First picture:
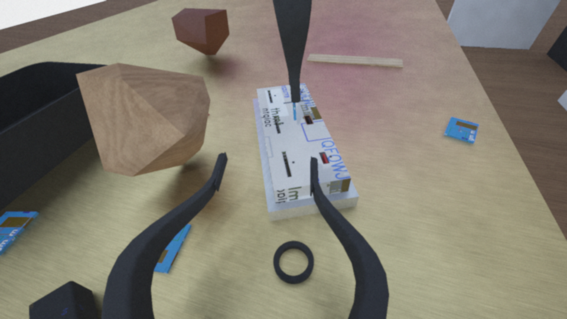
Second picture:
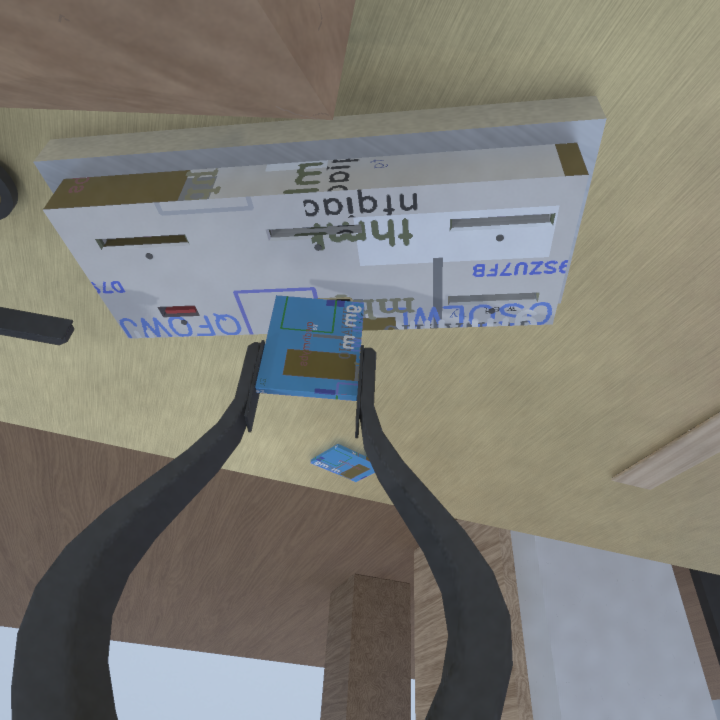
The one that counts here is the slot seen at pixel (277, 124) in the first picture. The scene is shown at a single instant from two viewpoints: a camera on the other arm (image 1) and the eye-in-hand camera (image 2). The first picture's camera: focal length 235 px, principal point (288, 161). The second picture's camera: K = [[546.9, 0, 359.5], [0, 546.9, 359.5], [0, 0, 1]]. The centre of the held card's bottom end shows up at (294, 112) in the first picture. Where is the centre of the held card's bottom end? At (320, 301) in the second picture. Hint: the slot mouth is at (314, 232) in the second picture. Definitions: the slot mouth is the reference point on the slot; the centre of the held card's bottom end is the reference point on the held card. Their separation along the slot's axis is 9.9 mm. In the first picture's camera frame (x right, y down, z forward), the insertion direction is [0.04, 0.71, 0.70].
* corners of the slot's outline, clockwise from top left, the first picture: (273, 116), (276, 116), (280, 132), (277, 133)
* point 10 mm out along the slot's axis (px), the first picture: (276, 114)
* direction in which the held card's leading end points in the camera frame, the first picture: [0.08, 0.70, 0.71]
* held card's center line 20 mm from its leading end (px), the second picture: (312, 356)
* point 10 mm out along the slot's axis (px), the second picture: (310, 257)
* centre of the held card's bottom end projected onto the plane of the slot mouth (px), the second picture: (323, 276)
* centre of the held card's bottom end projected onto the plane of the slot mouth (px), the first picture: (295, 121)
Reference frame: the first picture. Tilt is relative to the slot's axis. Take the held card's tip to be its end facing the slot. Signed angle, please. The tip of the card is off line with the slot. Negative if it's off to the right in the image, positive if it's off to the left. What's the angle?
-2°
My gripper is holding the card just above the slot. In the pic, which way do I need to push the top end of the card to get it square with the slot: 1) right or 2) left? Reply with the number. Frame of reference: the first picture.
1
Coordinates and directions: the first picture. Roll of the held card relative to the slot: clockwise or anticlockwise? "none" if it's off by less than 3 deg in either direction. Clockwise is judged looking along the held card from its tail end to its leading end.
clockwise
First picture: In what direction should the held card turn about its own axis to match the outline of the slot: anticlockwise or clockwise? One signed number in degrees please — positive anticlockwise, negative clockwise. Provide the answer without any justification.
10
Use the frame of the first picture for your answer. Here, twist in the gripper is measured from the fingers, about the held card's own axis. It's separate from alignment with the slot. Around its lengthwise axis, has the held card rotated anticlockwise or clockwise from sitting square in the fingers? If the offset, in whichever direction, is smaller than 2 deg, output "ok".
clockwise
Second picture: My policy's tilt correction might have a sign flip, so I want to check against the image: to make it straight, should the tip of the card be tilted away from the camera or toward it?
The tip should be tilted toward the camera.
